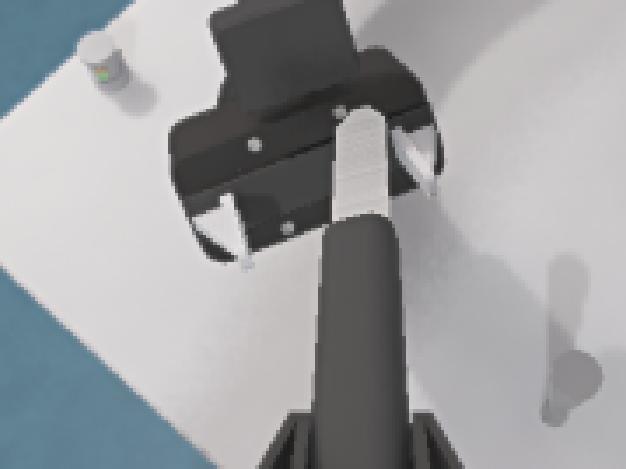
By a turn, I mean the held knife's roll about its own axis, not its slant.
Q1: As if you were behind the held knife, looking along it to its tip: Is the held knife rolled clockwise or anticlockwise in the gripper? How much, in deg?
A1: 17° anticlockwise
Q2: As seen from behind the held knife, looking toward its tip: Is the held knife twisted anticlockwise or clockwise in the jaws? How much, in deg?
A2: 17° anticlockwise
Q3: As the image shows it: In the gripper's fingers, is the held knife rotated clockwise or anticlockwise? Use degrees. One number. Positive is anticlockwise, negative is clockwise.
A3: 17
